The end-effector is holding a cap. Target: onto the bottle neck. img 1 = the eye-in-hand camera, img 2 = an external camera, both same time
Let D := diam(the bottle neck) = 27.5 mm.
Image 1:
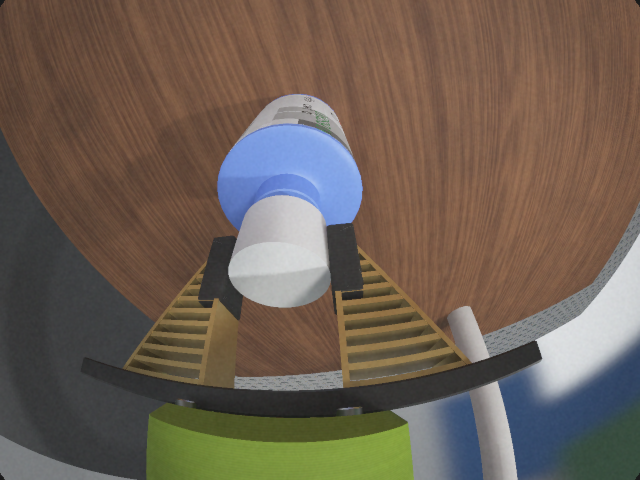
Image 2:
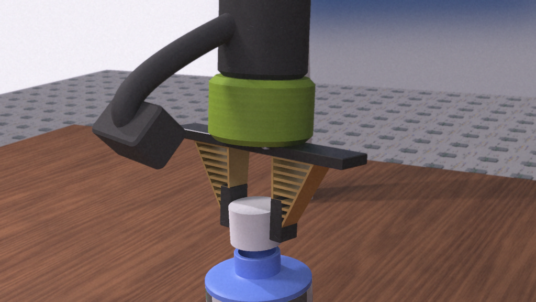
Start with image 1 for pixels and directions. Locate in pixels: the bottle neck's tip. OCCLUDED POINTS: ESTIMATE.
(285, 220)

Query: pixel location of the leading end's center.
(284, 231)

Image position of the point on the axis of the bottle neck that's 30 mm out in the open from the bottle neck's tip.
(278, 284)

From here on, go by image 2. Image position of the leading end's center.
(256, 240)

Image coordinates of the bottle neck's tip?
(257, 250)

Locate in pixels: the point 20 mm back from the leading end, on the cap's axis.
(254, 208)

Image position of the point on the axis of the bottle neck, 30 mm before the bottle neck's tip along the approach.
(254, 202)

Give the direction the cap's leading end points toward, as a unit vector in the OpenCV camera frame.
[0.04, 0.96, 0.27]

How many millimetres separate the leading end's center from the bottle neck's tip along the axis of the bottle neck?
6.0 mm

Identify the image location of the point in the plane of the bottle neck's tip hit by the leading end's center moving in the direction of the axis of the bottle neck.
(257, 250)

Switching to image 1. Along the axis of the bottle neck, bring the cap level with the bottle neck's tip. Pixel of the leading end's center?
(285, 220)

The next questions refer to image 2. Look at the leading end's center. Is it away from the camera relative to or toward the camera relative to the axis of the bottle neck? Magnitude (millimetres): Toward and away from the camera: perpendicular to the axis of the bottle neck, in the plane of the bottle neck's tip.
0.0 mm
